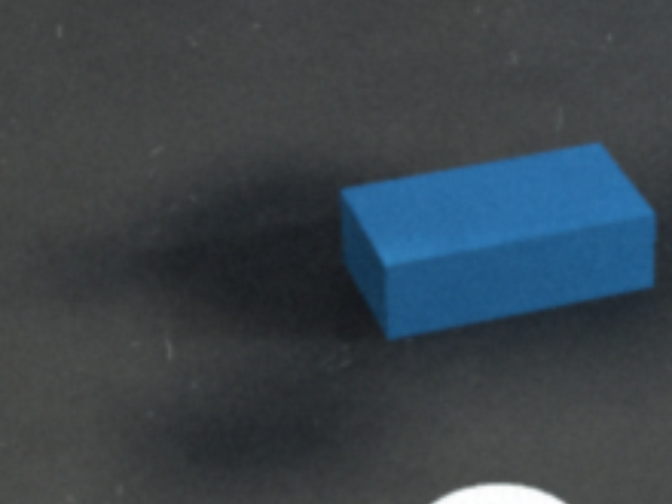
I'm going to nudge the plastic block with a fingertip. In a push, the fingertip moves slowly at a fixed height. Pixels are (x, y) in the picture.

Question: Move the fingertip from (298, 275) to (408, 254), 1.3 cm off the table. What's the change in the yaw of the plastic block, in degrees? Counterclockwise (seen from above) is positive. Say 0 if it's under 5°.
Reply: 0
